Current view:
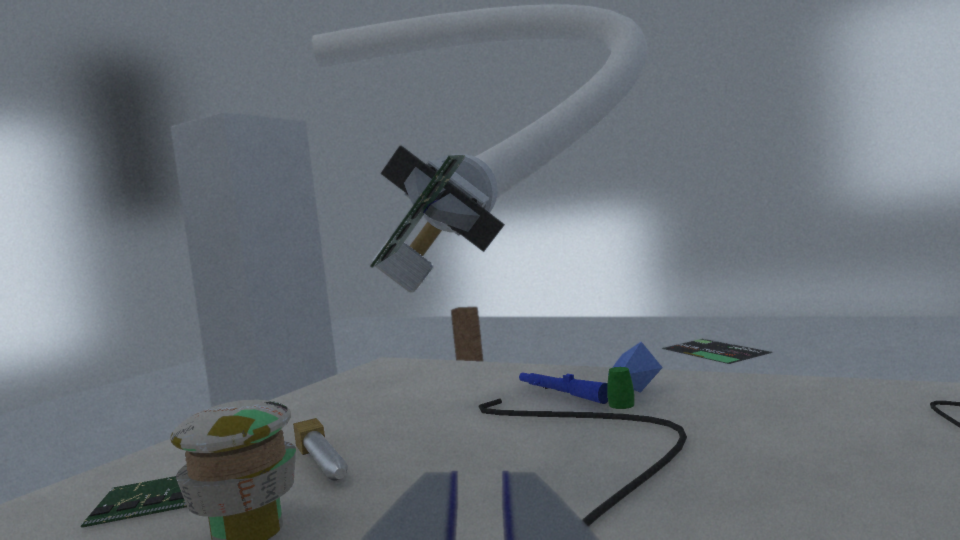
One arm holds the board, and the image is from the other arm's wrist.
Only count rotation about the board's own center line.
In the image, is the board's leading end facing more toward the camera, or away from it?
Toward

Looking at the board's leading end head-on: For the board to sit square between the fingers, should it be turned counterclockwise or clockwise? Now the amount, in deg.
0 degrees

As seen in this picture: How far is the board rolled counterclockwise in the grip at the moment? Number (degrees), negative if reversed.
0
